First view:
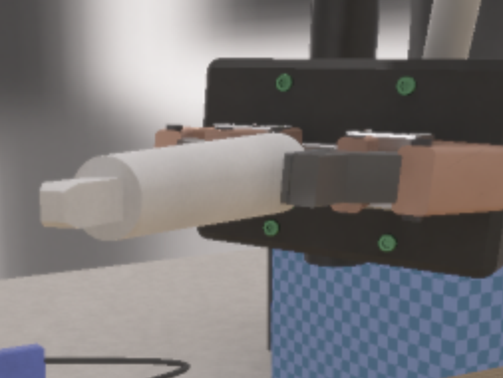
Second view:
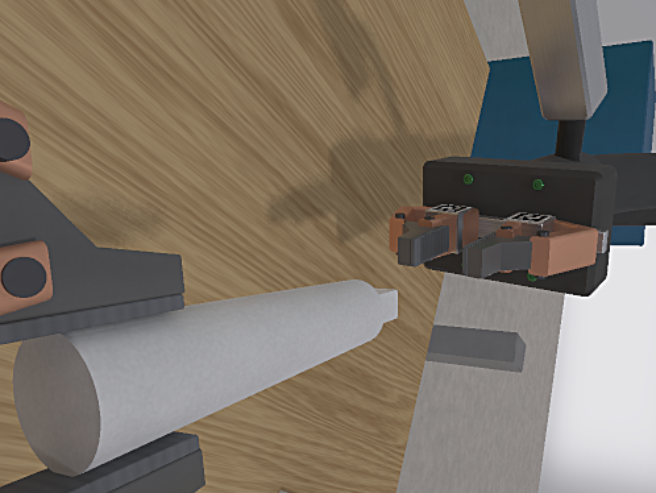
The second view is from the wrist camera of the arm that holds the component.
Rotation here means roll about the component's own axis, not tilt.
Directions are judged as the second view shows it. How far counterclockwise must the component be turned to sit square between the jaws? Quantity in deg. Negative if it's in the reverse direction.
+5

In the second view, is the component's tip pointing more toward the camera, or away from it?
away

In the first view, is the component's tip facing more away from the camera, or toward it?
toward

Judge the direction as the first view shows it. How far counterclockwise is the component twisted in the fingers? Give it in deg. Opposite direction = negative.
+5
